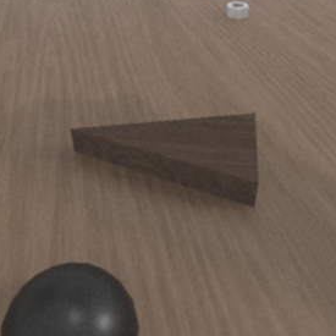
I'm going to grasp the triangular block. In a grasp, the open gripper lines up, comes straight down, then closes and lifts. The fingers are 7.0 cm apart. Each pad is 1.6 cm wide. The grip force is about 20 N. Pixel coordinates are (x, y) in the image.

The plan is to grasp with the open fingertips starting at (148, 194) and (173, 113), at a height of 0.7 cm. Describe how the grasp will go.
It's held firmly, and lifts cleanly.
